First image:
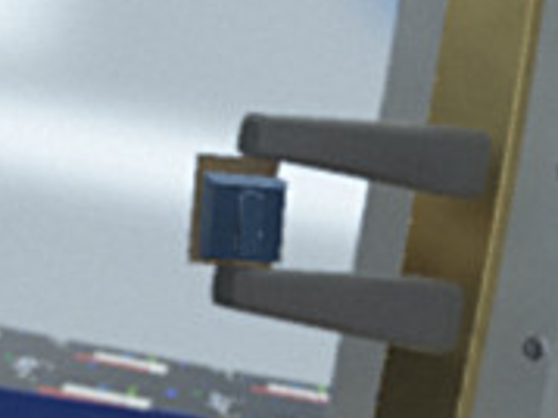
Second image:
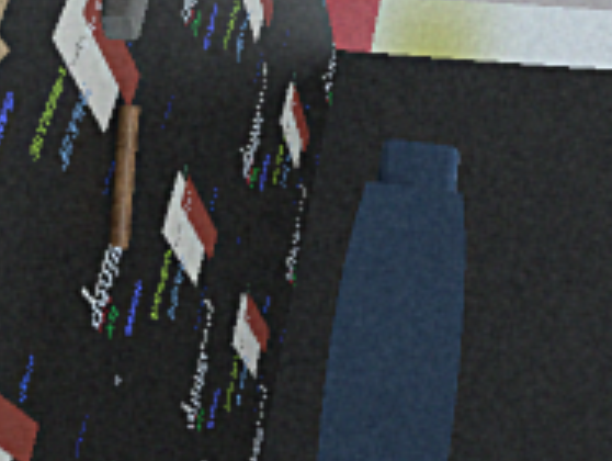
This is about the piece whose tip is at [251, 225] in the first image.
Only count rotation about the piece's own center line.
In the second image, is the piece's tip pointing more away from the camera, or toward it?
Away

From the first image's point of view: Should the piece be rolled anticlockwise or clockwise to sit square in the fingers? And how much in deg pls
Clockwise, 5°
